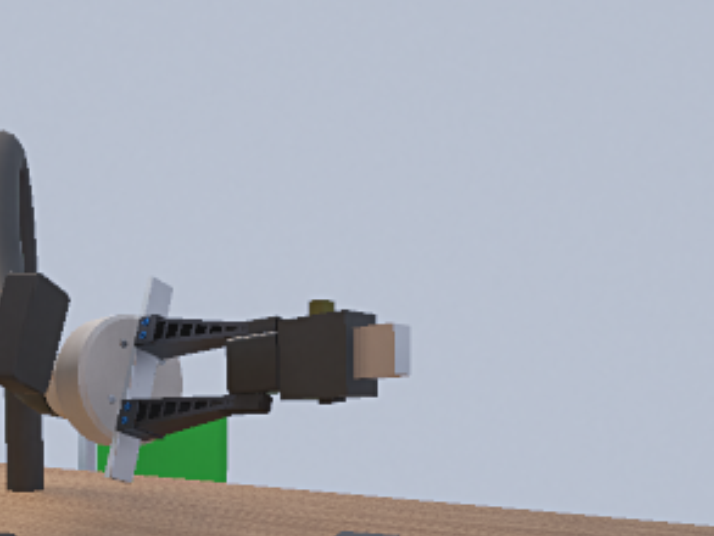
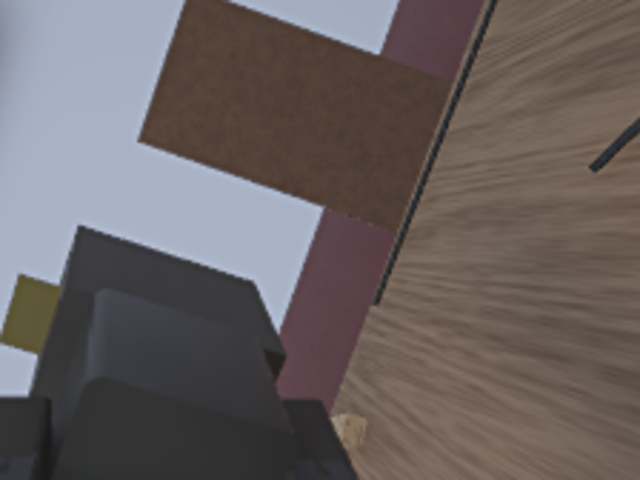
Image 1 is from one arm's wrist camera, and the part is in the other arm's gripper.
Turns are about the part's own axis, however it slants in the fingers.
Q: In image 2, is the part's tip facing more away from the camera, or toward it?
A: away
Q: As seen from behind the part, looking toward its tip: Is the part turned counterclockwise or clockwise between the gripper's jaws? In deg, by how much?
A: 18 degrees clockwise
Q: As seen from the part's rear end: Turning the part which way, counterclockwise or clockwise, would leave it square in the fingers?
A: counterclockwise
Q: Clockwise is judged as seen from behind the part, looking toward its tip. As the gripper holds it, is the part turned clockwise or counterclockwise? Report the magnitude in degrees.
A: 18 degrees clockwise
